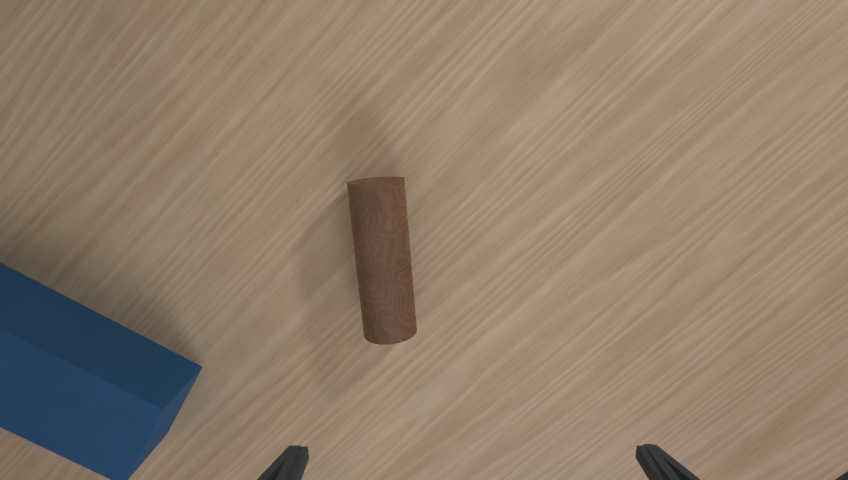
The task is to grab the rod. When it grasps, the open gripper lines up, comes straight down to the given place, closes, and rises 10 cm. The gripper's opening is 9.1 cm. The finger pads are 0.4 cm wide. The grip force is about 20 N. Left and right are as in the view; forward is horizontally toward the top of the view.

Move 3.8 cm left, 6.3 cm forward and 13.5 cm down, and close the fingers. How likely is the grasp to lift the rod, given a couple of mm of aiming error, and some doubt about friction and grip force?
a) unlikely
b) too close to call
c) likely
a
